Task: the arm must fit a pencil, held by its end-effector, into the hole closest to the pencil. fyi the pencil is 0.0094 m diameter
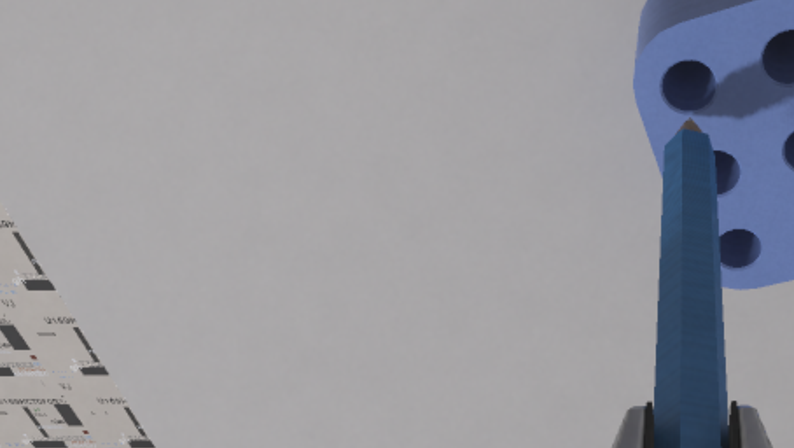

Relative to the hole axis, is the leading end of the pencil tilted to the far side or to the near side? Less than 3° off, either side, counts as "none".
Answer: none
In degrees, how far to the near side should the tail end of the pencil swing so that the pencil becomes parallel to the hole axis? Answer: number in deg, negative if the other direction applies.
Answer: -1
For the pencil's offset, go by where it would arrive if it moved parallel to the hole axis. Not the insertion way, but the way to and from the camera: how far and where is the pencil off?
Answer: 5.7 mm too far from the camera
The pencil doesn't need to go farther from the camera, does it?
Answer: No, it doesn't.
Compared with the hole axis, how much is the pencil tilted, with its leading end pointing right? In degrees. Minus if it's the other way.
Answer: 0
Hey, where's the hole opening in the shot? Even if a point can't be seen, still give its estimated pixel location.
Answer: [689, 87]
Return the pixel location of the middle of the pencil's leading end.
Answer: [689, 119]
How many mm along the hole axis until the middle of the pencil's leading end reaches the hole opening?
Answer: 1.7 mm
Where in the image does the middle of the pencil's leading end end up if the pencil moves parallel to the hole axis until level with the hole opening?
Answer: [689, 115]
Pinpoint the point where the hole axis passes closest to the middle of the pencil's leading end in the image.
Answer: [689, 91]
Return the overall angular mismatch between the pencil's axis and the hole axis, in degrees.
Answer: 1°
